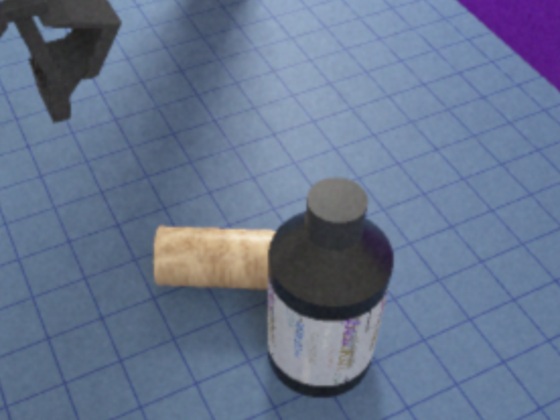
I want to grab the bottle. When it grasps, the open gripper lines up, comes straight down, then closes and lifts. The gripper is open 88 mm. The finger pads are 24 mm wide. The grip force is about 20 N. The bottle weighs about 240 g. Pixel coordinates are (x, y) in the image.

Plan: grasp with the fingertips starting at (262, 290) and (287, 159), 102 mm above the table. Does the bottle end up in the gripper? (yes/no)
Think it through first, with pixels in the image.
Way in: clear.
The fingers overlap it by 7 mm from their tips.
They meet a corner or a slope.
That's too steep for friction to hold.
Answer: no
